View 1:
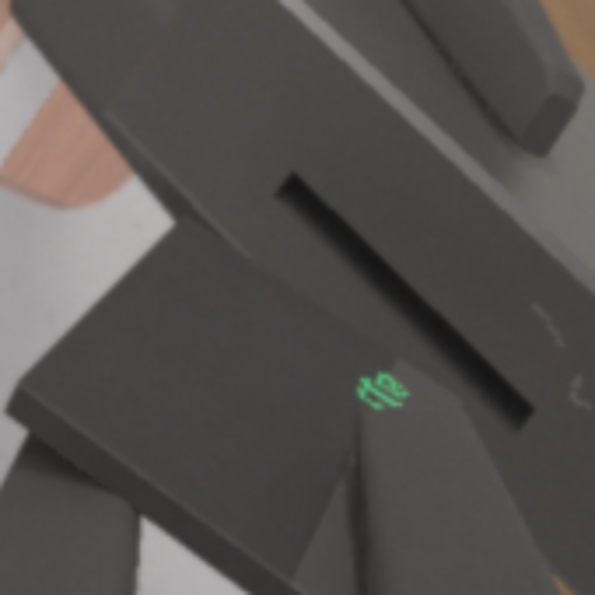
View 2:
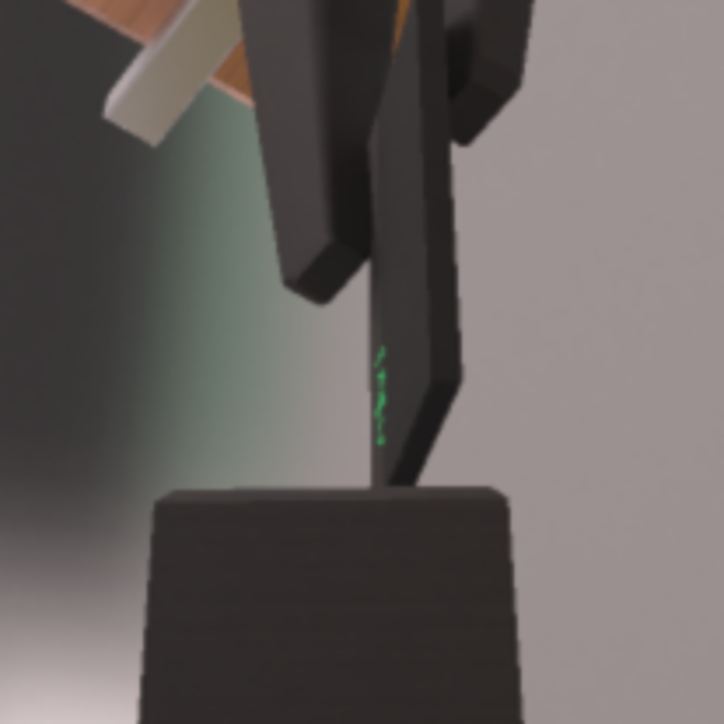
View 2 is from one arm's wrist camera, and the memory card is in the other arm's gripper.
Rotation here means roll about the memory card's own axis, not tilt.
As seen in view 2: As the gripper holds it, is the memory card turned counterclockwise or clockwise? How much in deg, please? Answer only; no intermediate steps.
counterclockwise, 27°
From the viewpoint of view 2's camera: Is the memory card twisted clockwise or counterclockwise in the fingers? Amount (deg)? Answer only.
counterclockwise, 27°
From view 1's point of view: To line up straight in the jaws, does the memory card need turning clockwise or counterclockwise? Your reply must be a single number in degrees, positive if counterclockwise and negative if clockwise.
27
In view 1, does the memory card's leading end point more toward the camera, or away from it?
away
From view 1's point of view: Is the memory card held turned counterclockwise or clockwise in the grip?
clockwise
